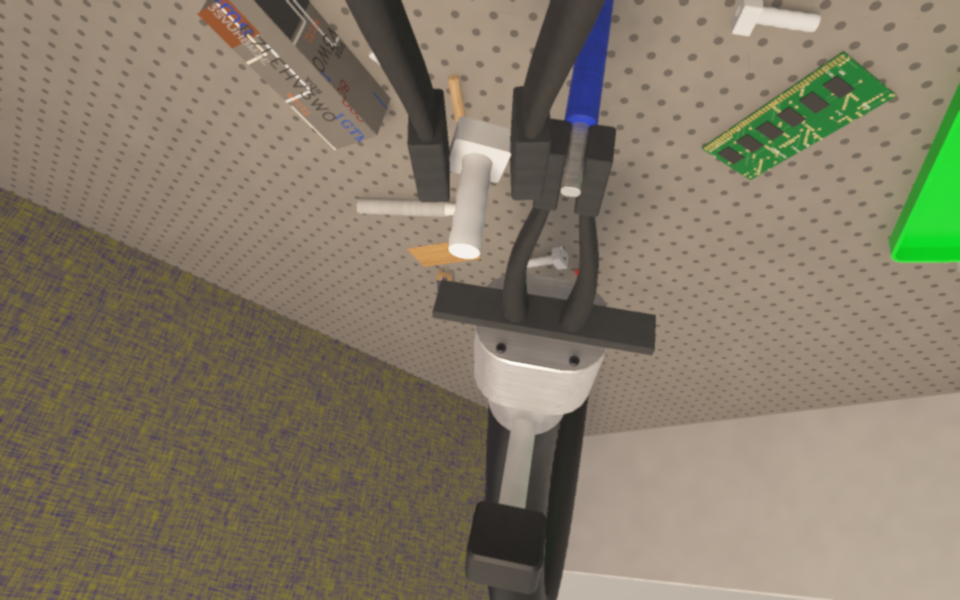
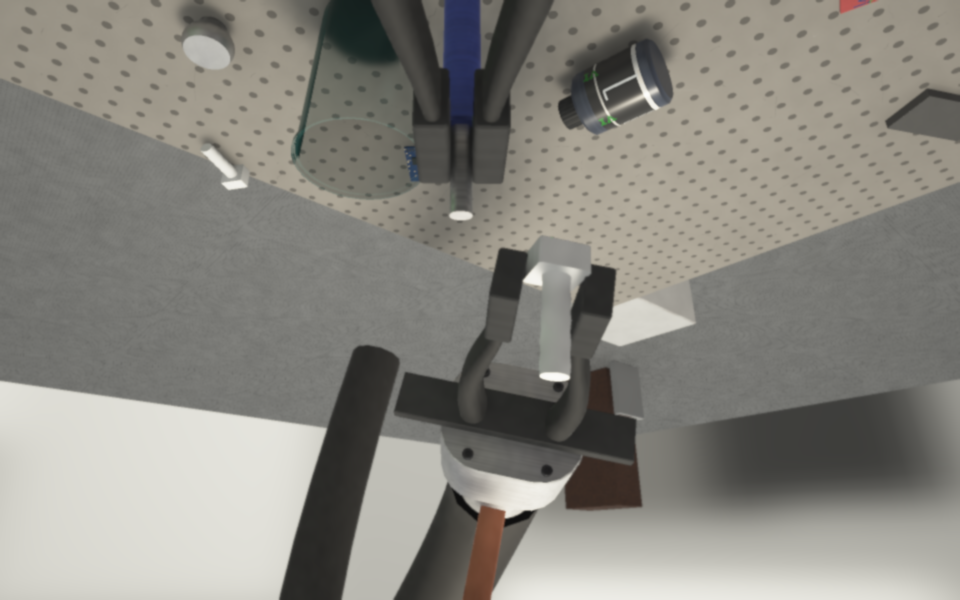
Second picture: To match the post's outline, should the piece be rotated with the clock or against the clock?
against

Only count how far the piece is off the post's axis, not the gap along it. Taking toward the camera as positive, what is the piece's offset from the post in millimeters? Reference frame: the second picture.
-20.5 mm

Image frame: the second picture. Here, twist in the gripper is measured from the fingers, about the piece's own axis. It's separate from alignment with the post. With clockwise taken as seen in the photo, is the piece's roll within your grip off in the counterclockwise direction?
No

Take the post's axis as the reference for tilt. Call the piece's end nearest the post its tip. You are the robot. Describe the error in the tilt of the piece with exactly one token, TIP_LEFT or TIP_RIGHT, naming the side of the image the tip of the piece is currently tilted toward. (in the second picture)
TIP_RIGHT

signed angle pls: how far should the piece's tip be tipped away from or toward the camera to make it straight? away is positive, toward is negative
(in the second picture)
-3°

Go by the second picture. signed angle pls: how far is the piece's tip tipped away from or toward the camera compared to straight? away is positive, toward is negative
+3°

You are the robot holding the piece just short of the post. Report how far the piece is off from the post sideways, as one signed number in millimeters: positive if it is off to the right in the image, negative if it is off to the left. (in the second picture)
+26.0 mm

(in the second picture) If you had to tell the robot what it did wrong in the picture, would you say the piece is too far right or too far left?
I'd say it's too far right.

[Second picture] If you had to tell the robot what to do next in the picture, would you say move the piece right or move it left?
I'd say move it left.
